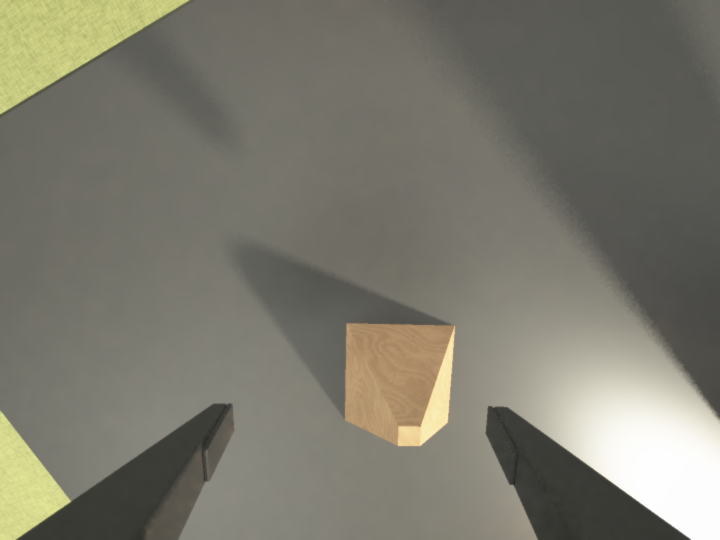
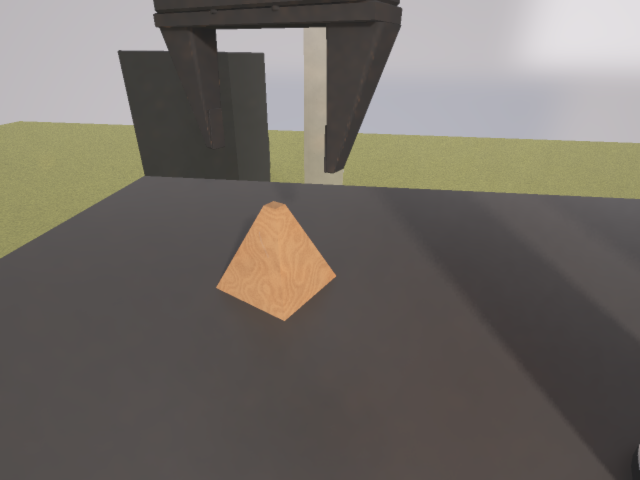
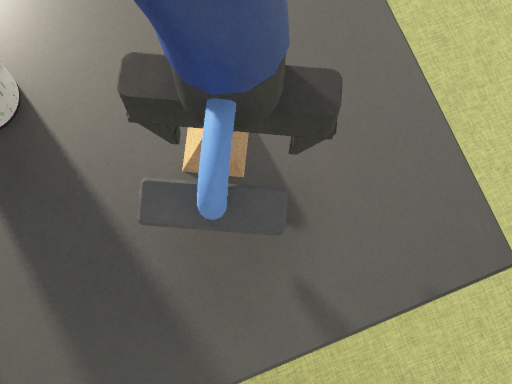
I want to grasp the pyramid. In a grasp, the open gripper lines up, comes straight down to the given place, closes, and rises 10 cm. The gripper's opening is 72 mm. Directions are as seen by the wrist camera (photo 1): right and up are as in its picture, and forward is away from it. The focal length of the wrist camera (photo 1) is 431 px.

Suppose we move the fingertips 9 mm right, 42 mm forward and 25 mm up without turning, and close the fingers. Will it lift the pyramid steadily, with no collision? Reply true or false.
false
